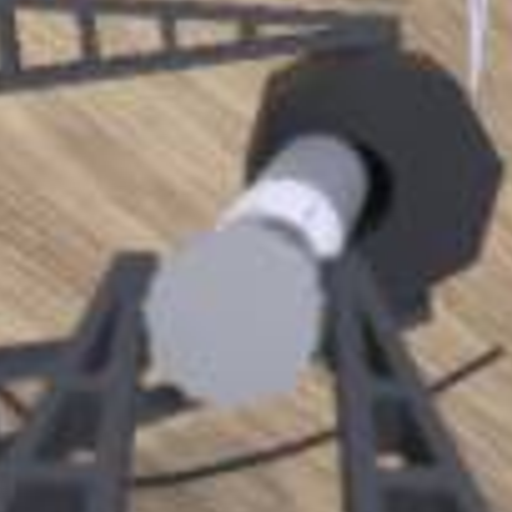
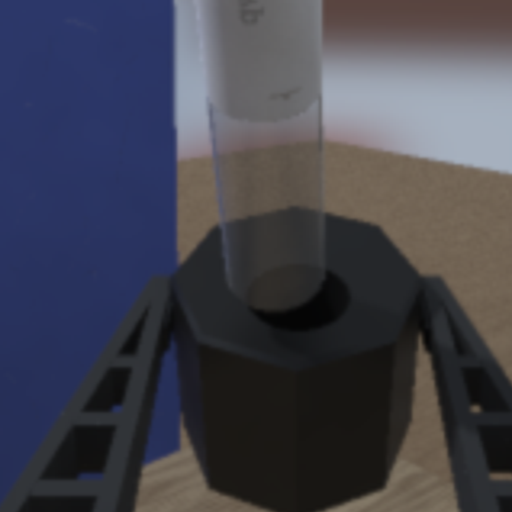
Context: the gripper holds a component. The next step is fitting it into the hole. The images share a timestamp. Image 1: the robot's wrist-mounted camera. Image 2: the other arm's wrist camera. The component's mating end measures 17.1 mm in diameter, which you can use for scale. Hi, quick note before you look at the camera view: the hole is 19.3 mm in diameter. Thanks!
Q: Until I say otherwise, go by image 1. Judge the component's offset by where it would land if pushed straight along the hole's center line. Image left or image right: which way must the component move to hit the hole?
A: Image right
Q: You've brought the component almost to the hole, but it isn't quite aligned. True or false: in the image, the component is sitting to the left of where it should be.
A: True
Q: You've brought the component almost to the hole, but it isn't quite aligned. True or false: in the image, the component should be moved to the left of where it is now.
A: False
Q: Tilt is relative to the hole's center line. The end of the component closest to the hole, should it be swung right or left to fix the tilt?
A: It should be swung left.
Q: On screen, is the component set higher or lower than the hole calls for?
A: higher
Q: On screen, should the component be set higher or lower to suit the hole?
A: lower
